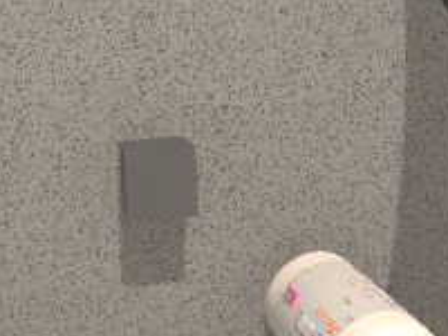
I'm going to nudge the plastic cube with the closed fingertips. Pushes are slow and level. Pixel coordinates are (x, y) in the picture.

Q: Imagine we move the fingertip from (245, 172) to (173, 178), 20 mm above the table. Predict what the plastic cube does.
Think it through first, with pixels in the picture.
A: In the picture, it goes mostly left.
The center of mass is at (157, 177).
The push's line passes through the center of mass.
Pushing left, through the center of mass, slides it with almost no turn.
Answer: It slides along with almost no turn.
